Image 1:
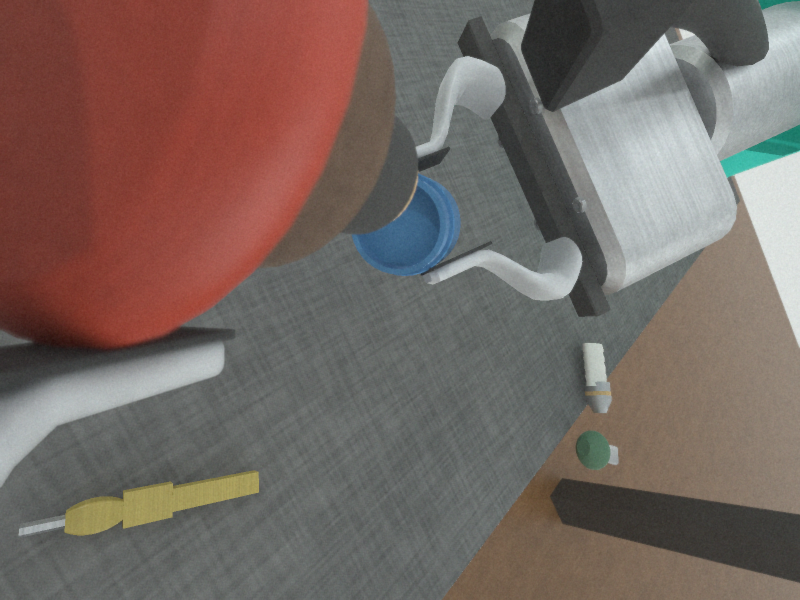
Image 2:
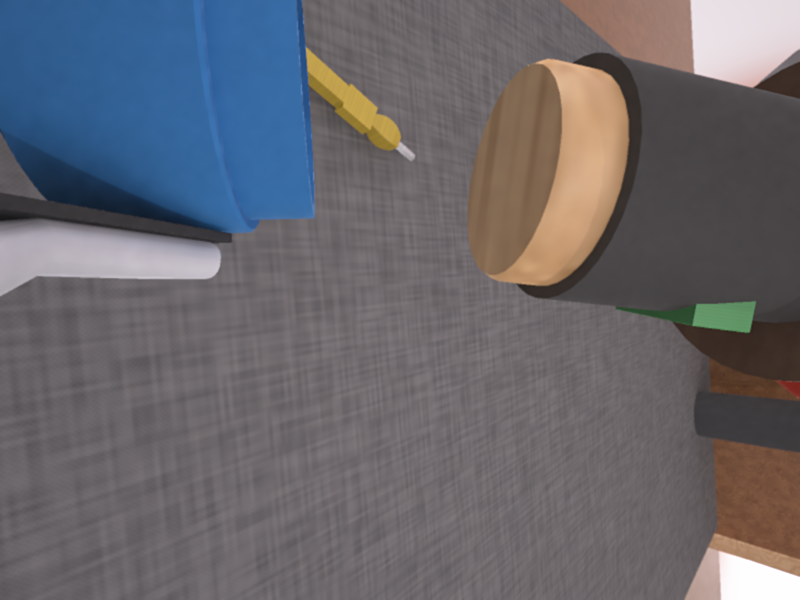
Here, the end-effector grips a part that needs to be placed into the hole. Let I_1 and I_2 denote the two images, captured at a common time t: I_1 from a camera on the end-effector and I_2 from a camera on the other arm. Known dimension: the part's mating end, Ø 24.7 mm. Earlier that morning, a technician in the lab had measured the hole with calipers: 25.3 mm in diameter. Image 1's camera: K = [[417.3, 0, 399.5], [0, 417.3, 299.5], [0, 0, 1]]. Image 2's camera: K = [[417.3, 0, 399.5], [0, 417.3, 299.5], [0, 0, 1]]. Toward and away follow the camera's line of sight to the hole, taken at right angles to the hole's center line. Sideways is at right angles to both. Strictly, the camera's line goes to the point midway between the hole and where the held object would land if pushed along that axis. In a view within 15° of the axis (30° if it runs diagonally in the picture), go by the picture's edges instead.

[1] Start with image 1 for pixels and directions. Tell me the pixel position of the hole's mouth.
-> (396, 225)
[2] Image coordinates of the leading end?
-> (369, 176)
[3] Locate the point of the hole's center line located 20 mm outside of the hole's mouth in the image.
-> (375, 227)
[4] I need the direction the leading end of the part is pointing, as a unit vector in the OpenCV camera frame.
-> [0.34, -0.07, 0.94]
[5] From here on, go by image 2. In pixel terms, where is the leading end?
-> (504, 175)
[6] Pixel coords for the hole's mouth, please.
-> (306, 96)
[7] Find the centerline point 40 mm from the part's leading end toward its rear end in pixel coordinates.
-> (776, 220)
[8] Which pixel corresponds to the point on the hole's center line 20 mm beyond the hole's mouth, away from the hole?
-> (468, 99)
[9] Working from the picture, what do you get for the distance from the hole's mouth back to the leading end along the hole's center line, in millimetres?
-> 22.3 mm
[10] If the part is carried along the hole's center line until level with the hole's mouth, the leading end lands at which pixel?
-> (309, 177)
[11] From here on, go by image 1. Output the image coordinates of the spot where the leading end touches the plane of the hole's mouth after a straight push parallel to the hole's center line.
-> (394, 183)
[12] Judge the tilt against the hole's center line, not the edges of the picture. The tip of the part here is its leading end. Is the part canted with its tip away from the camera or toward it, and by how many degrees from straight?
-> Tip toward the camera, 6.2°
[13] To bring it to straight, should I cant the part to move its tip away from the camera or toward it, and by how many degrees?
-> Tip away from the camera, 6.2°
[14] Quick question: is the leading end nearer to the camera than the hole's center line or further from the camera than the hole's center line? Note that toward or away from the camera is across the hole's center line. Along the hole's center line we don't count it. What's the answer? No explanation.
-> further
